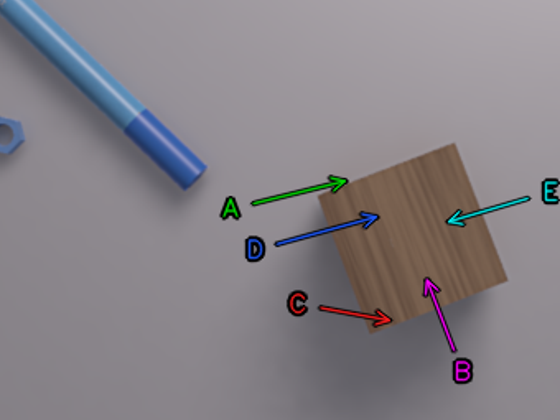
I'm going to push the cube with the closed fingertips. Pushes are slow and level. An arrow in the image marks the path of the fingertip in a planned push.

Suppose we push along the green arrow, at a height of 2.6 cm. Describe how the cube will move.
It slides, and turns clockwise by about 20° (seen from above).
